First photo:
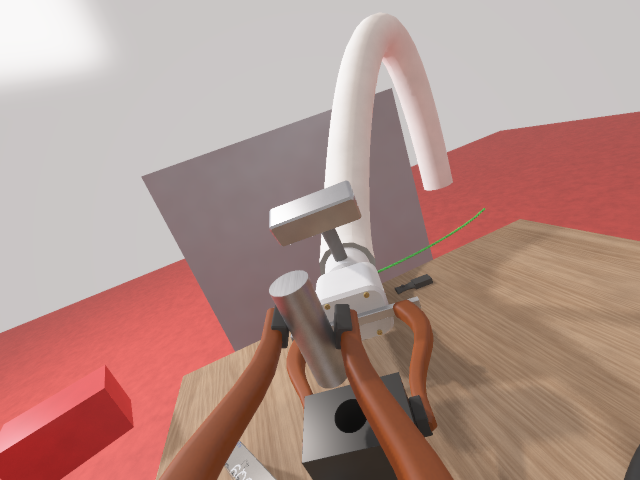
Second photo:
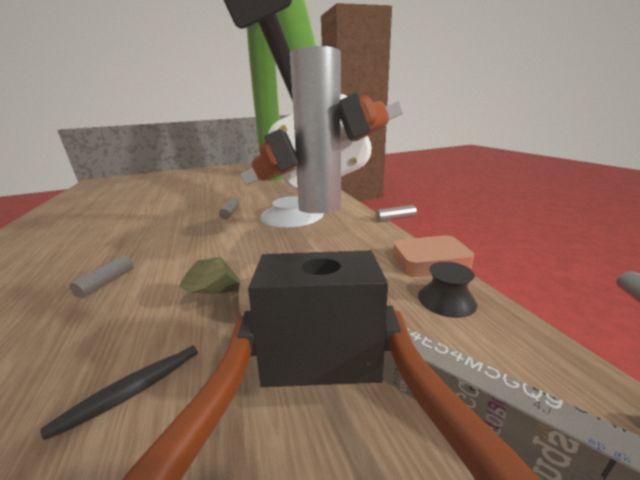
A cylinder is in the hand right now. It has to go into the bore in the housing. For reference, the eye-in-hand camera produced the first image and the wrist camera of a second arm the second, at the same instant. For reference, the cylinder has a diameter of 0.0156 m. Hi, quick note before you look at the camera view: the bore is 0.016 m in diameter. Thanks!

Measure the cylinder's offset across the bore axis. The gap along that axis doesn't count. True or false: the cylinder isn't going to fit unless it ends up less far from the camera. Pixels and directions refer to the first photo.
True
